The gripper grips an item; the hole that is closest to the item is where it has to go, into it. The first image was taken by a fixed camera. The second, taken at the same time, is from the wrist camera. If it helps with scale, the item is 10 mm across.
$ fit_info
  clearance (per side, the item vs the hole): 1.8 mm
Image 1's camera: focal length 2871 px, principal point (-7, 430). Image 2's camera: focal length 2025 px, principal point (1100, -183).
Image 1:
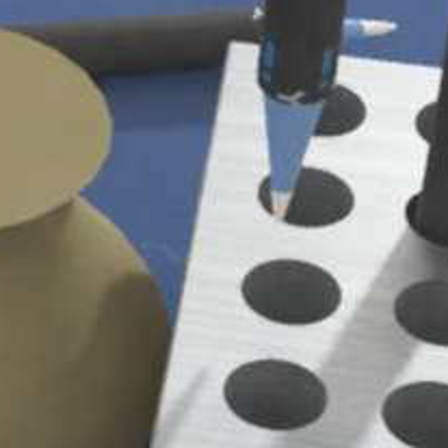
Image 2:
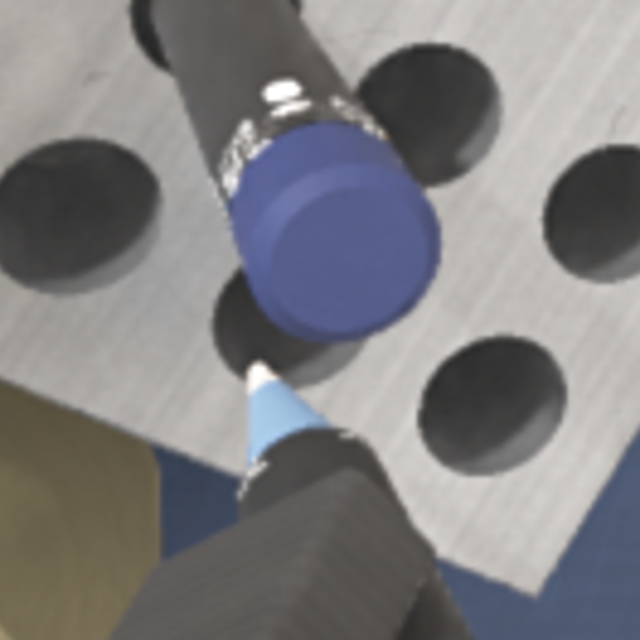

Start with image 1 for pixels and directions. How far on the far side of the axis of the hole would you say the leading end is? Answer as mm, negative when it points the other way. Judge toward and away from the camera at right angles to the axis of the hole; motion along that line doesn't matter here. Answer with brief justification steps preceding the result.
Image 1: leading end at (278, 220), hole at (291, 291)
Image 2: leading end at (257, 370), hole at (295, 316)
Let g be the gap along the axis, d the offset away from image 1's camera, and s the offset to the right in image 1
s ≈ -3.0 mm
In image 1 it looks 9.1 mm out along the axis: 0.76 g + 0.65 d = 9.1
In image 2 it looks 2.8 mm out along the axis: 0.35 g - 0.73 d - 0.59 s = 2.8
Solving: g = 9.3 mm, d = 3.1 mm
Final answer: 3.1
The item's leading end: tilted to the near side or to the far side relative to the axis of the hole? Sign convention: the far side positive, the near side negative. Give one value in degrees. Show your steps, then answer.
If it were straight, the item would be seen about 51° from end-on
It's seen about 48° from end-on
Its tail end leans 51 - 48 = 3° to the near side, so its leading end points to the far side
Final answer: 3
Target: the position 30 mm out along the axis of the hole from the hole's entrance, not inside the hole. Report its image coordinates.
(315, 112)
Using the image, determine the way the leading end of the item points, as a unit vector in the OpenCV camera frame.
[-0.02, 0.68, 0.73]
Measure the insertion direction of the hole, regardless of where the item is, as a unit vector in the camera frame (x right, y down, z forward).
[-0.03, 0.72, 0.69]
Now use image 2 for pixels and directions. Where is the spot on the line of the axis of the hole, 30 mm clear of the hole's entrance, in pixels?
(348, 444)
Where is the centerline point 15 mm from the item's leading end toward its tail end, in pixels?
(289, 442)
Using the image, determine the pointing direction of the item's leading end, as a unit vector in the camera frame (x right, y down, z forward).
[-0.52, -0.14, 0.85]
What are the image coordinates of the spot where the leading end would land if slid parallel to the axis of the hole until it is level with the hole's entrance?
(244, 332)
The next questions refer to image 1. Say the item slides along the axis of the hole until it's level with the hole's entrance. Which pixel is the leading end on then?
(271, 274)
